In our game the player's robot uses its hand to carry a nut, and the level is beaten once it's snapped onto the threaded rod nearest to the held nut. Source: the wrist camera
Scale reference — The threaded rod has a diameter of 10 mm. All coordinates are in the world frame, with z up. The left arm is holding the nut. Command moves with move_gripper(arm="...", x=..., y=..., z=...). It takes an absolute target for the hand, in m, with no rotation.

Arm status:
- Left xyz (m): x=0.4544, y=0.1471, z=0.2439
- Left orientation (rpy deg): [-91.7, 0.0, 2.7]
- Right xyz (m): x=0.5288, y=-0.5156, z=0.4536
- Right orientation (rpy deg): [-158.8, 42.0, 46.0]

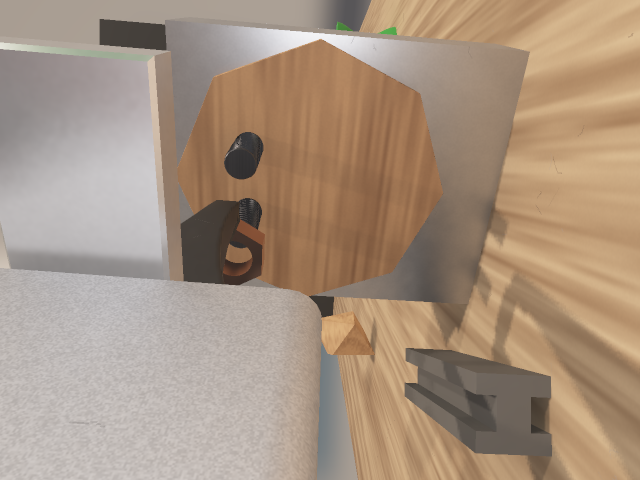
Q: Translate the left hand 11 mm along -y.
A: move_gripper(arm="left", x=0.4544, y=0.1361, z=0.2439)
